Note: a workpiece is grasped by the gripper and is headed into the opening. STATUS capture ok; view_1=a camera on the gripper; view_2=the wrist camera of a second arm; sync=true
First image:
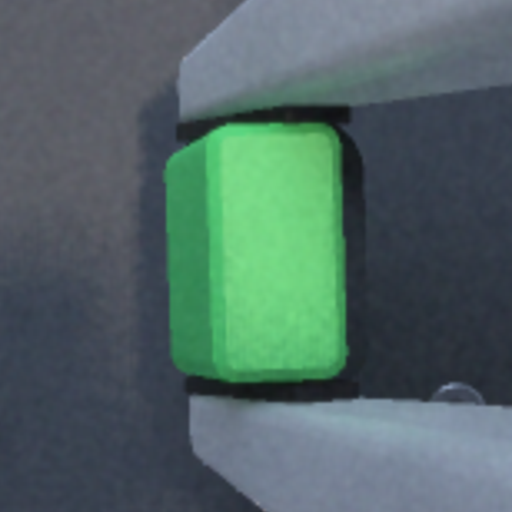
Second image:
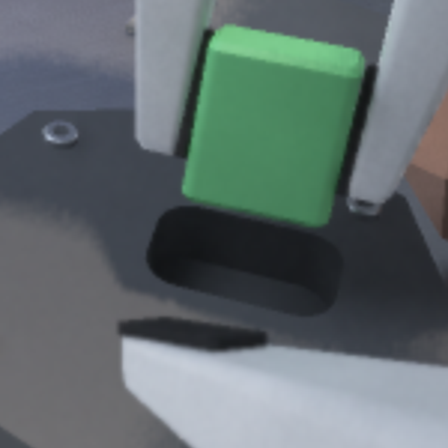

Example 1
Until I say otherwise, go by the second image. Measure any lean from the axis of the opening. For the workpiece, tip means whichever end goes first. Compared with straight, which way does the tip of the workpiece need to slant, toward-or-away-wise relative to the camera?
Away from the camera
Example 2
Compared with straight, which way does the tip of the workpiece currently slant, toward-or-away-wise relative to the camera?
Toward the camera
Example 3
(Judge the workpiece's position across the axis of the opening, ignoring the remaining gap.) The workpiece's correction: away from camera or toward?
Away from the camera.
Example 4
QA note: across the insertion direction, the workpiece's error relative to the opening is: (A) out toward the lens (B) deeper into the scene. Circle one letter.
A
